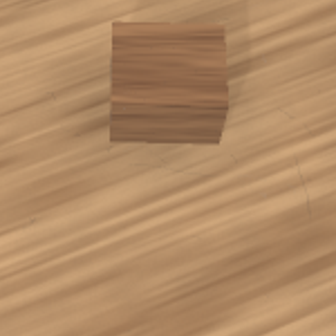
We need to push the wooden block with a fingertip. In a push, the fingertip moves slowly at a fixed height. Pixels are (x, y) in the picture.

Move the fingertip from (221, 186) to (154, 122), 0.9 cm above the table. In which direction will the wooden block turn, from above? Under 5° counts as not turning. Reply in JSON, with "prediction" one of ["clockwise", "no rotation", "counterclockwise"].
{"prediction": "clockwise"}
